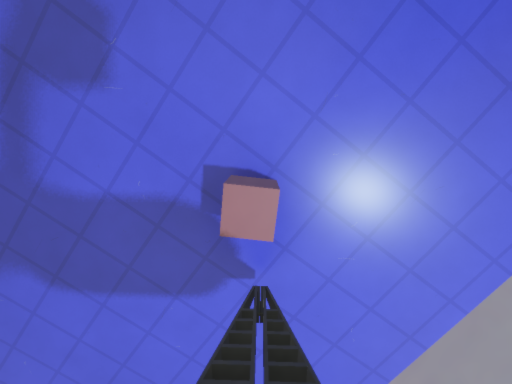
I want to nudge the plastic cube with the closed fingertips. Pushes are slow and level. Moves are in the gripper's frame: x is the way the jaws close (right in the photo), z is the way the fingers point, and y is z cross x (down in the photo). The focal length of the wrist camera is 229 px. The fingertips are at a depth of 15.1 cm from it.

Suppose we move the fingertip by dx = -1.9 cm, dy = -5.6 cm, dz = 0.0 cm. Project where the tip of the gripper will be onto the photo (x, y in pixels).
[230, 208]

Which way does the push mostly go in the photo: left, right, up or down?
up

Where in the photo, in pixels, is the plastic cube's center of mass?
[250, 205]

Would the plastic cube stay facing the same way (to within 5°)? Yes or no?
No

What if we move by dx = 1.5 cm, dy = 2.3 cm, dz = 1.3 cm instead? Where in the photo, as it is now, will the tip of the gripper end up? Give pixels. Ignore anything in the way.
[280, 307]

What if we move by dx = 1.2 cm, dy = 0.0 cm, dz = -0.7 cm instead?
[279, 297]
